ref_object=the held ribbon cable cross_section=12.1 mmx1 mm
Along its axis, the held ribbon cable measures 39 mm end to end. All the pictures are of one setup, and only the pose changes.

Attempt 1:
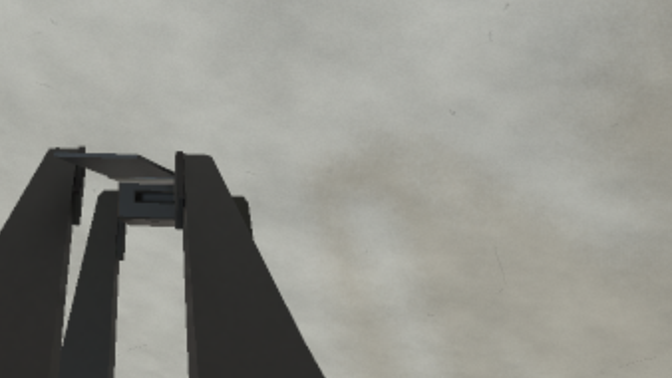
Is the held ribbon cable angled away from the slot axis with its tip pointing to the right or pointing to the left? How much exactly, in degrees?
8° right

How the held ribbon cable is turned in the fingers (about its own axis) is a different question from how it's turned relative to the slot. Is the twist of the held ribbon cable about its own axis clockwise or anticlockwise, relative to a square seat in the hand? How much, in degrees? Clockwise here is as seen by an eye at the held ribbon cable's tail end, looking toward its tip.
0°
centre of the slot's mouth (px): (168, 197)
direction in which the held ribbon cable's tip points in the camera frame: [0.10, 0.28, 0.95]

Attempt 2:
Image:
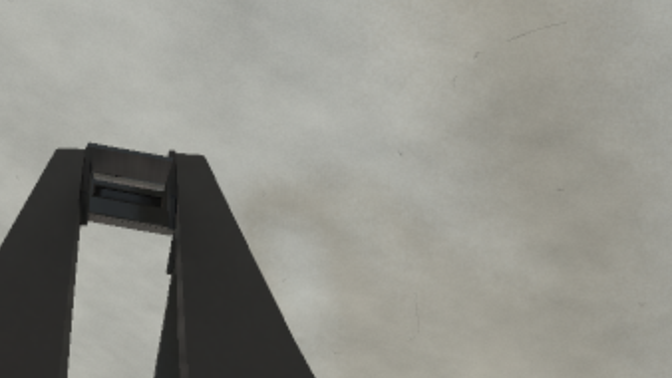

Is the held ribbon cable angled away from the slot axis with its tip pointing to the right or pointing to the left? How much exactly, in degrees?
0°

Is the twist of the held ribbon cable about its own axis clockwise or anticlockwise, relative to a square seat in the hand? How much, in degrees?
8° clockwise
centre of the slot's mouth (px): (128, 196)
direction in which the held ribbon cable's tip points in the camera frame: [-0.14, 0.31, 0.94]

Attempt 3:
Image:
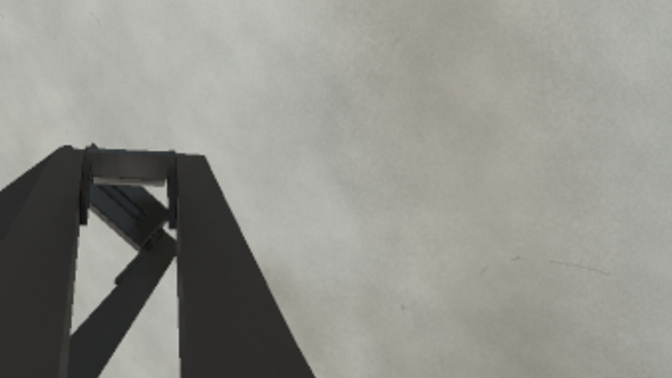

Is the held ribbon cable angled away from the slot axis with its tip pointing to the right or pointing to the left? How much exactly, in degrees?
0°

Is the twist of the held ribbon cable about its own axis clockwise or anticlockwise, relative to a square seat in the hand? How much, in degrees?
0°
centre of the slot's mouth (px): (116, 194)
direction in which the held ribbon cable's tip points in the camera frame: [-0.14, 0.31, 0.94]

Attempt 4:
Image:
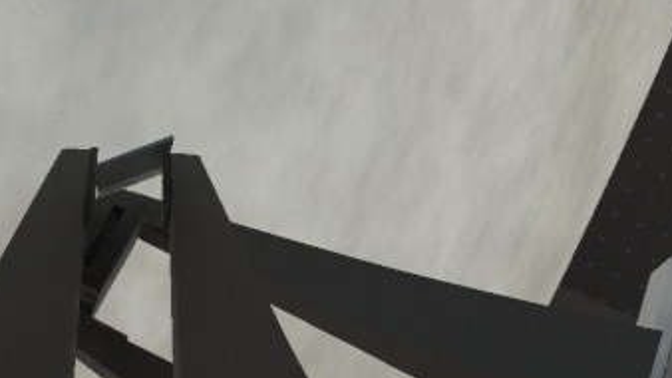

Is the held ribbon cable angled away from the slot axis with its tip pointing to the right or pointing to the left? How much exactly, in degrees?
2° right

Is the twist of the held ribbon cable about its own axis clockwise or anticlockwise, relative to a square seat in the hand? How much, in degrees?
24° anticlockwise
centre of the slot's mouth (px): (103, 235)
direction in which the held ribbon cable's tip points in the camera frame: [-0.14, 0.31, 0.94]

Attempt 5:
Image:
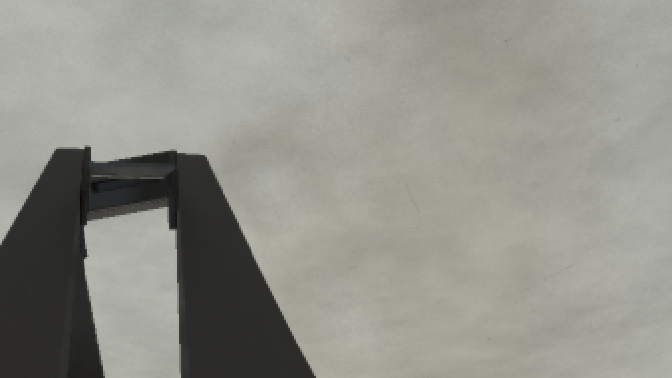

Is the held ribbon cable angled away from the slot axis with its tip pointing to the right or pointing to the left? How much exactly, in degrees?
1° left

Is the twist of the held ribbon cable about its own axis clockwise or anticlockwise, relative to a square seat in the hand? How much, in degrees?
1° anticlockwise
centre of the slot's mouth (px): (125, 181)
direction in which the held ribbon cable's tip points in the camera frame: [-0.16, 0.23, 0.96]

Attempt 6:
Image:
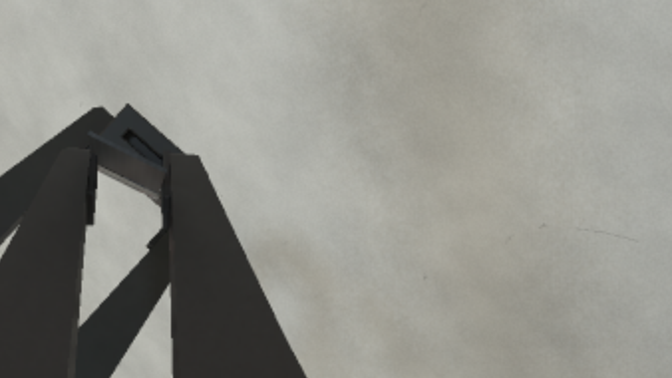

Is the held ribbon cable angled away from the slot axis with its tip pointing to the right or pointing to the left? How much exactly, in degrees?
0°

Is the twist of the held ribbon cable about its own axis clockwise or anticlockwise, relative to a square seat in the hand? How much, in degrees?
24° clockwise
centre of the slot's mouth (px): (152, 155)
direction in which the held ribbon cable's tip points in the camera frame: [-0.14, 0.31, 0.94]

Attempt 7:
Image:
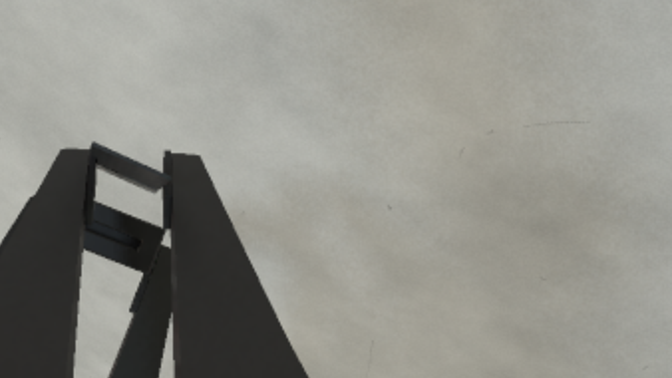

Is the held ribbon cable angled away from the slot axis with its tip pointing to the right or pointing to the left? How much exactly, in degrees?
1° right

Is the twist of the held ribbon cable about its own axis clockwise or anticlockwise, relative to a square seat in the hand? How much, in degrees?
22° clockwise
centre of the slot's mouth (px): (106, 231)
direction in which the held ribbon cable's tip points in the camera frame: [-0.17, 0.25, 0.95]

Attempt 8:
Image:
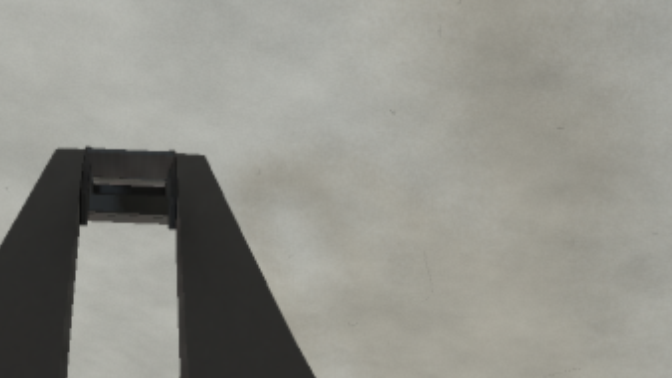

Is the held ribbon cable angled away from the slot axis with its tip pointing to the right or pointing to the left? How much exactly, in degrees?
0°

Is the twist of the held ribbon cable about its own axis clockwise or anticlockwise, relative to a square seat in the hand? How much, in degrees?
0°
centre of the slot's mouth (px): (129, 189)
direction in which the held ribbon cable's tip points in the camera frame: [-0.14, 0.31, 0.94]
